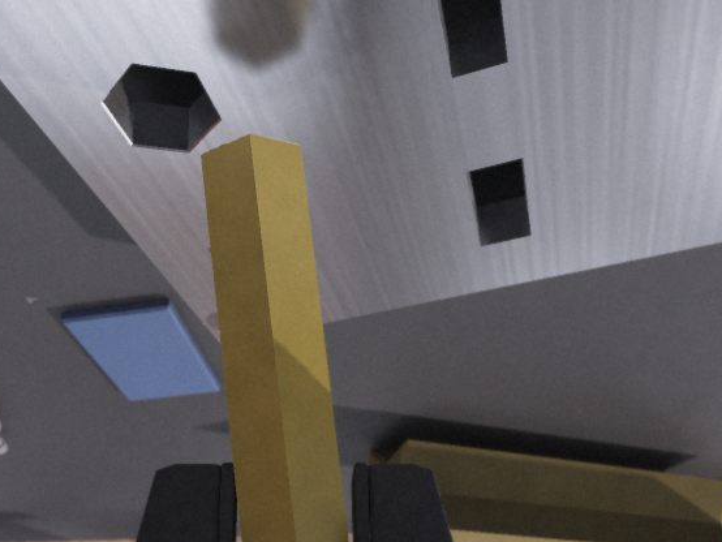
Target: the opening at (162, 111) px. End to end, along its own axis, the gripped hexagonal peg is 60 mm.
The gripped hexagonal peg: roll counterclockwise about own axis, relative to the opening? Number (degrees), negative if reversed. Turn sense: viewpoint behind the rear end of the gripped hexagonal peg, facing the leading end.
-19
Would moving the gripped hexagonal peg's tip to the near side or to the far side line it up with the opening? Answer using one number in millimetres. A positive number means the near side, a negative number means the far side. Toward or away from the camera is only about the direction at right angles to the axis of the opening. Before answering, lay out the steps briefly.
Leading end at (251, 161), opening at (162, 111)
Gap along the axis ≈ 10.6 mm
Pushed straight in, it lands at (251, 89)
Its miss has a component of 29.0 px to the near side
Scale that way ≈ 6.81 px/mm
Offset = 29.0 / 6.81 = 4.3 mm
=> -4.3
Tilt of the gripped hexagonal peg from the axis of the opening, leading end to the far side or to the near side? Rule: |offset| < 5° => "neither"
near side
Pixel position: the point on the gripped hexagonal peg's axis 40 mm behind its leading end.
(291, 514)
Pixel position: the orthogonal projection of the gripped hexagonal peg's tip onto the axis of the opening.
(158, 182)
